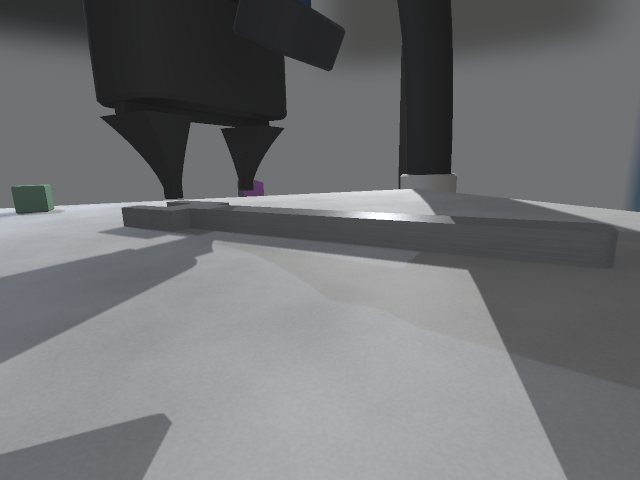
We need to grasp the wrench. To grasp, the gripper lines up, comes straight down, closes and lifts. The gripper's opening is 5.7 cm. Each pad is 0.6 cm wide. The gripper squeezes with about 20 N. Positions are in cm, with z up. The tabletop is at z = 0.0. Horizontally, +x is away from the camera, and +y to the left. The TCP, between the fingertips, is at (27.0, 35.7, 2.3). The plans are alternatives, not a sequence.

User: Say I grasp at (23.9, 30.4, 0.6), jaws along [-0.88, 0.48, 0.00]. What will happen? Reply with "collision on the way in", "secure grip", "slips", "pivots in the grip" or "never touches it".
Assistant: secure grip

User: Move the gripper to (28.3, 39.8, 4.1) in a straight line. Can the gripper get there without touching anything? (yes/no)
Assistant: yes

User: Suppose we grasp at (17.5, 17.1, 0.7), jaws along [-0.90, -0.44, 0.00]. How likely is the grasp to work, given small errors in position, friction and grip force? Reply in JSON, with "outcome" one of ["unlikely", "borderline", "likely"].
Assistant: {"outcome": "unlikely"}

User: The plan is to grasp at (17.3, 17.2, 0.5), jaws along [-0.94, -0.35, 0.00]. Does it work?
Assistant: No

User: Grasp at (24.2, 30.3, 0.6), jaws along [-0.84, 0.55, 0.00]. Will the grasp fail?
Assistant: No

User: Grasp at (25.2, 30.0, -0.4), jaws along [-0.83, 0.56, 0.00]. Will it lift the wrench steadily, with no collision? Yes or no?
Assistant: No
